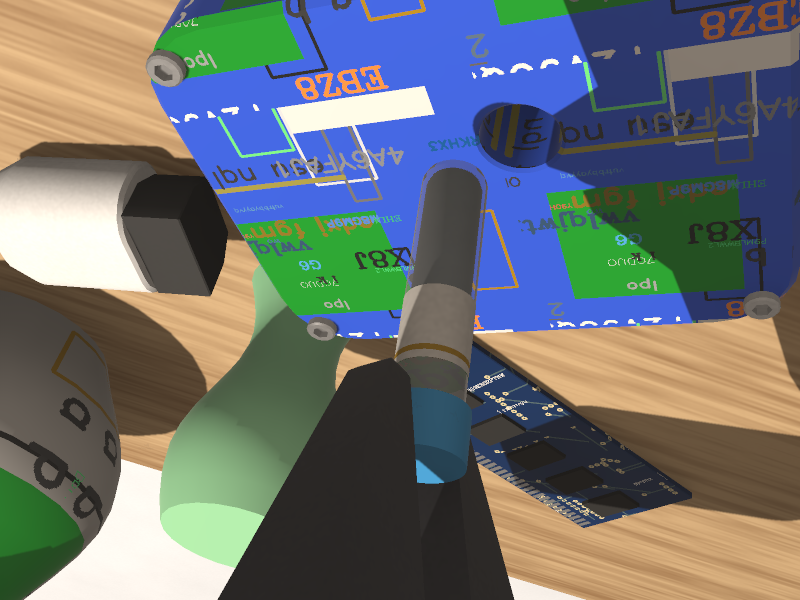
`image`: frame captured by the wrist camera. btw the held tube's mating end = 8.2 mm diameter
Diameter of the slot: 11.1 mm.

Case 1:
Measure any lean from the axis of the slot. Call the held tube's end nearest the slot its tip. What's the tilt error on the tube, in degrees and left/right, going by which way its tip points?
3° left
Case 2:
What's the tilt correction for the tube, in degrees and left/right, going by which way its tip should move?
3° right
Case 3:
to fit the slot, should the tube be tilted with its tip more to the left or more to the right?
right
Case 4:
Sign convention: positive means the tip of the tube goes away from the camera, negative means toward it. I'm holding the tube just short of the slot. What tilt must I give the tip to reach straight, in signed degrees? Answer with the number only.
5
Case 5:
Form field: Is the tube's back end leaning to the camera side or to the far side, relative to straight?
The back end leans 5° to the far side.
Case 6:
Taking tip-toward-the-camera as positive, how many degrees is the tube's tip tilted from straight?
5 degrees
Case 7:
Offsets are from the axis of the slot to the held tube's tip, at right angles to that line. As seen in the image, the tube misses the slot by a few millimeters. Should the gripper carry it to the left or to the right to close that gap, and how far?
To the right, 7.2 mm
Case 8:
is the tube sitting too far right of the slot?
no
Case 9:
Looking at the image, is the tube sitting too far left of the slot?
Yes
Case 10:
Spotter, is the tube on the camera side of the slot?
Yes
